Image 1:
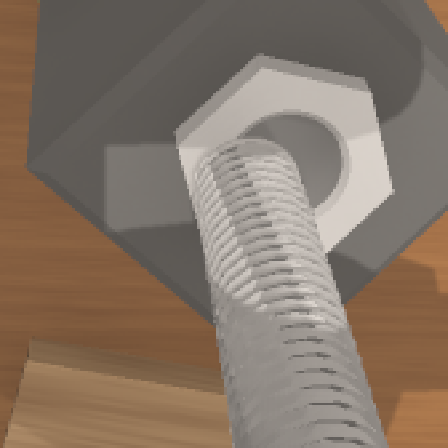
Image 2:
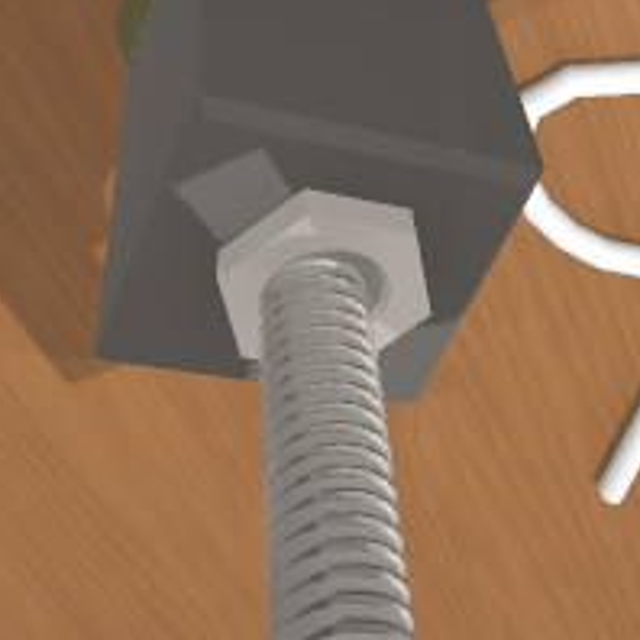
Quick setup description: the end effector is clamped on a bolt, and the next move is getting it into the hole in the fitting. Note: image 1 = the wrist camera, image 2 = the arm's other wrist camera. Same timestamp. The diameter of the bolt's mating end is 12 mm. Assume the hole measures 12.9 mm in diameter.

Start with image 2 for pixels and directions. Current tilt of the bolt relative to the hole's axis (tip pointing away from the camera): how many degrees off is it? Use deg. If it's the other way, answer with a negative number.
0
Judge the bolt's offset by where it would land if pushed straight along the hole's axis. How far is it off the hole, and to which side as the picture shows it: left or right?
1 mm to the left
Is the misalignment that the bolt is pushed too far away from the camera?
No
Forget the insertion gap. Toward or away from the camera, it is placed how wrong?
Too much toward the camera
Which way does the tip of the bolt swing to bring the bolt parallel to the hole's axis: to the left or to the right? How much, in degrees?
0°
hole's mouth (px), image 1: [287, 169]
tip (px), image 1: [246, 183]
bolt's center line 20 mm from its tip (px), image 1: [269, 278]
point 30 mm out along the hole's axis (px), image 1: [331, 314]
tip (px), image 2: [313, 294]
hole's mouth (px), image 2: [327, 297]
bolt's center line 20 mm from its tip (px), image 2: [327, 463]
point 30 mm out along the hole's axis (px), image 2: [353, 558]
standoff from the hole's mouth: 4 mm
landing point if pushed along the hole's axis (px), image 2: [311, 268]
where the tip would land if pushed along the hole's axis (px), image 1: [243, 168]
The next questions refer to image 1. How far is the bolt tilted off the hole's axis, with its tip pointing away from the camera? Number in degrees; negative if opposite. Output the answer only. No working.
0
